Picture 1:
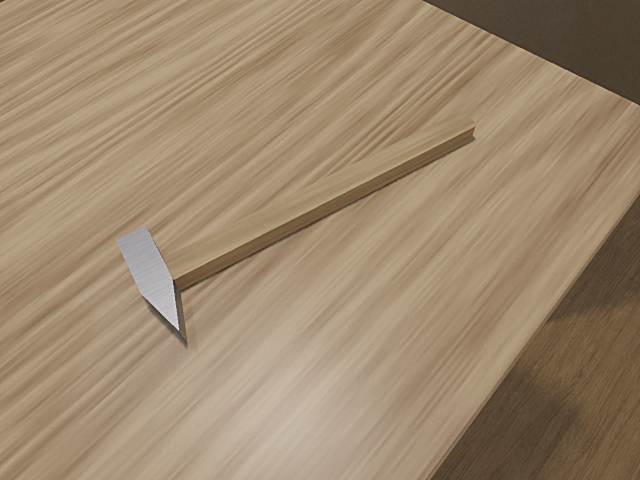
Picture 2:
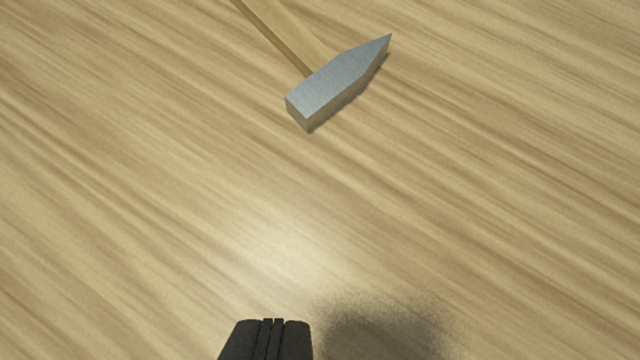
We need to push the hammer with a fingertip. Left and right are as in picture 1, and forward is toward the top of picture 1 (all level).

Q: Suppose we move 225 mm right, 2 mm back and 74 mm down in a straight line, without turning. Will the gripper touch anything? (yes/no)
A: no
